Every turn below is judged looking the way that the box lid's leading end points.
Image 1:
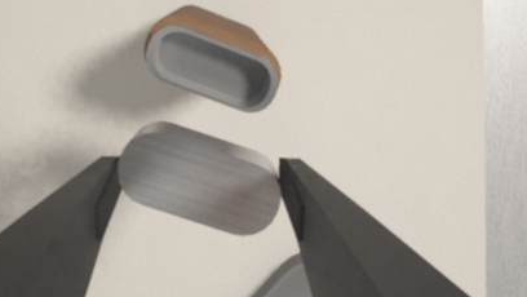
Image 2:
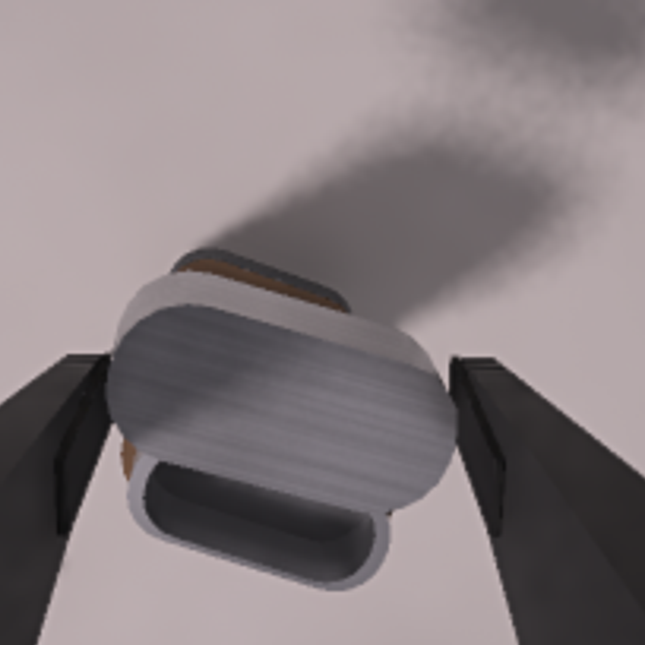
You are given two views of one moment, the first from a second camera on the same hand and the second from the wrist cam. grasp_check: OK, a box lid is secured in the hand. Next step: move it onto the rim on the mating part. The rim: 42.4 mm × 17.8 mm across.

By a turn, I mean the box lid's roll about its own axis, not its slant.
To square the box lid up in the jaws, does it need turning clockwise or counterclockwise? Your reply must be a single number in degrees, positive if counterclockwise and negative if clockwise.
+17

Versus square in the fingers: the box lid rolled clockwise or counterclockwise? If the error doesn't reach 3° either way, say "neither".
Clockwise
